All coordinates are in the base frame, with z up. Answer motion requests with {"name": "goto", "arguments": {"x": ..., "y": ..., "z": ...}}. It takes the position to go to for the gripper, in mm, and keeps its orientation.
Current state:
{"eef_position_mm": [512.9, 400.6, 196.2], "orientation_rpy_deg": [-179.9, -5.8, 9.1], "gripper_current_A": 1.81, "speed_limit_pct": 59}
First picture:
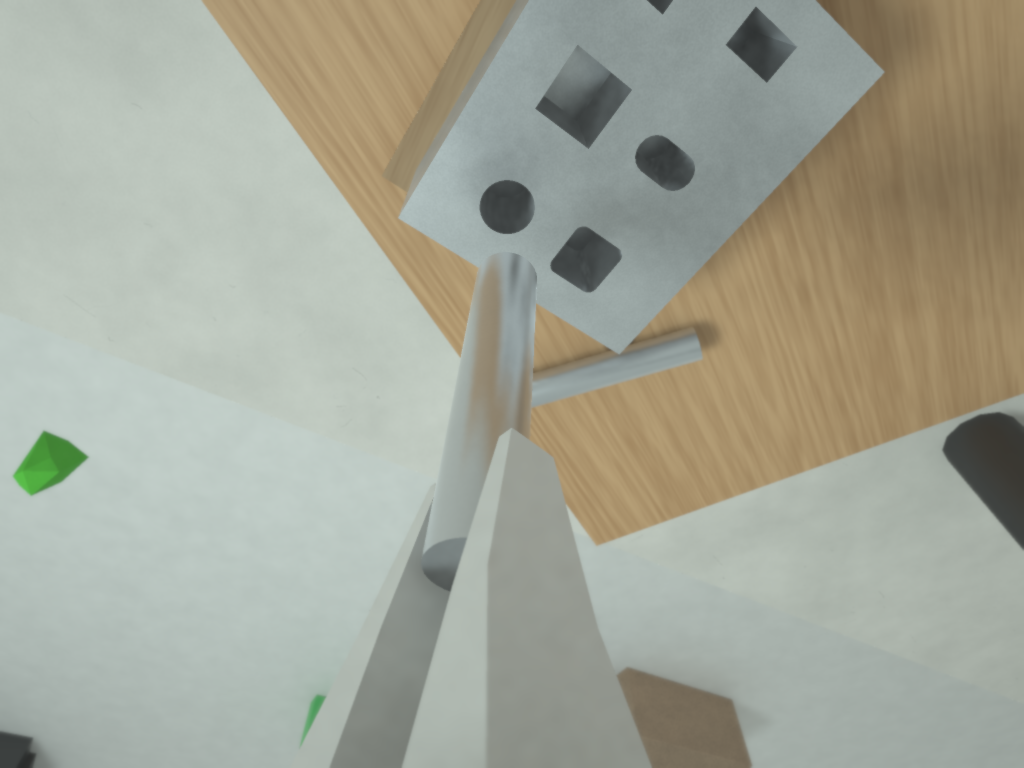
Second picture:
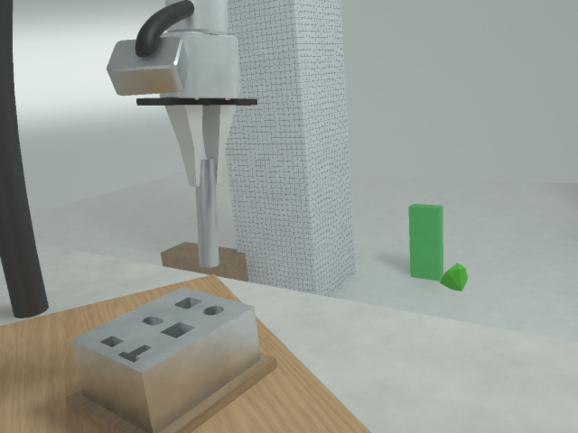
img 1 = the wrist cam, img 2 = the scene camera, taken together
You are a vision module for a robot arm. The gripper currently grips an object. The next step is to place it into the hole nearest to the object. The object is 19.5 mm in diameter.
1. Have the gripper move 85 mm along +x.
{"name": "goto", "arguments": {"x": 597.9, "y": 400.6, "z": 196.2}}
